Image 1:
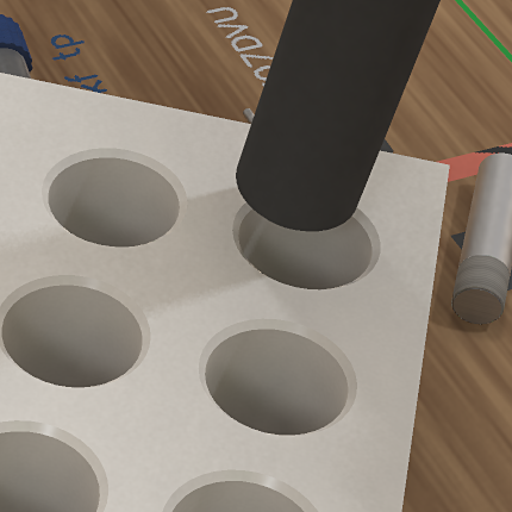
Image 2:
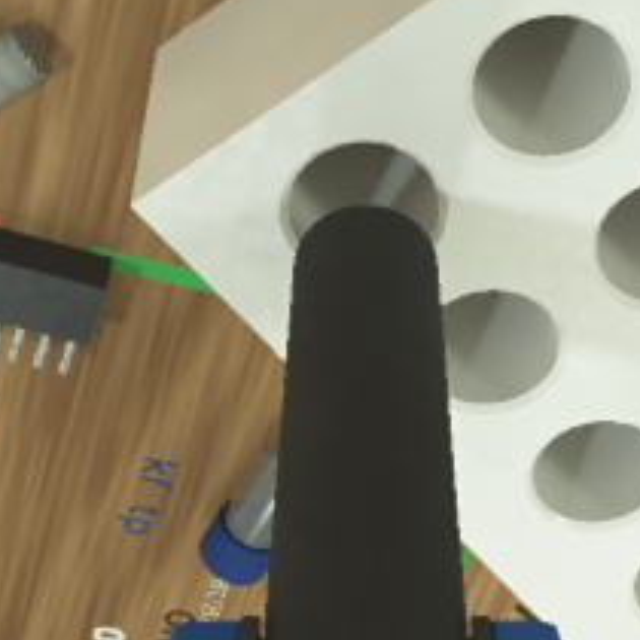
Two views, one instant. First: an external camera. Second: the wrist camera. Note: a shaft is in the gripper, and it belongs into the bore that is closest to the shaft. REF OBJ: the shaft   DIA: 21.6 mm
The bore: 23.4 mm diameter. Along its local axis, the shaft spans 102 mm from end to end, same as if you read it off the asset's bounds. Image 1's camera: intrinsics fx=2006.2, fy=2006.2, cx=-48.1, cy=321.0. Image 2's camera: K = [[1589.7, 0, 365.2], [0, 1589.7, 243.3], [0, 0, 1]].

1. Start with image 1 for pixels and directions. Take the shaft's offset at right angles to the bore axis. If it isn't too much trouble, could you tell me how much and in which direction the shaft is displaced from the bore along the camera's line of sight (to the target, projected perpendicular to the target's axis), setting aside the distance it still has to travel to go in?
3 mm away from the camera

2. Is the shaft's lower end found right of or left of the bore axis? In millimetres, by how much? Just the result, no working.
4 mm left

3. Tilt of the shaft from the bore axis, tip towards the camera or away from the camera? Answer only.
Away

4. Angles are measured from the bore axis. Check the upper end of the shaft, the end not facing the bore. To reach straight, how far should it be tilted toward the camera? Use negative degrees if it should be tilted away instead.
-2°

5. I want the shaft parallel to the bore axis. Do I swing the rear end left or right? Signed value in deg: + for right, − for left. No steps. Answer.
-5

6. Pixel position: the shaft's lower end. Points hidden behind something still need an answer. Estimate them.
(294, 193)

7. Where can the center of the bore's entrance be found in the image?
(306, 237)

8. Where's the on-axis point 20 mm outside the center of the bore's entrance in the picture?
(327, 150)

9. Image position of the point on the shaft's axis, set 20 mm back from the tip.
(325, 109)

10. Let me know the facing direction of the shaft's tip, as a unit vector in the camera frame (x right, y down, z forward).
[-0.13, 0.65, 0.75]

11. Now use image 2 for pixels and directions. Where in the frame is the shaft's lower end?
(365, 262)

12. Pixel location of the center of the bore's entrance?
(363, 212)

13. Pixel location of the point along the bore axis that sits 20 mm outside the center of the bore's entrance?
(367, 288)

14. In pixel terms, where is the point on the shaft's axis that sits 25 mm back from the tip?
(365, 351)

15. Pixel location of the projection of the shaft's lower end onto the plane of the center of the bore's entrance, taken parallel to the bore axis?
(364, 237)

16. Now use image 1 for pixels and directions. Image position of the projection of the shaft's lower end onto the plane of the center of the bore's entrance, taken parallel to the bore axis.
(287, 222)

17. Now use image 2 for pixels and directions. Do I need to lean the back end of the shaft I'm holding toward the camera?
No.

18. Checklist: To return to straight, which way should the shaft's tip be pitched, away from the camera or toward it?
The tip should be pitched 5° toward the camera.
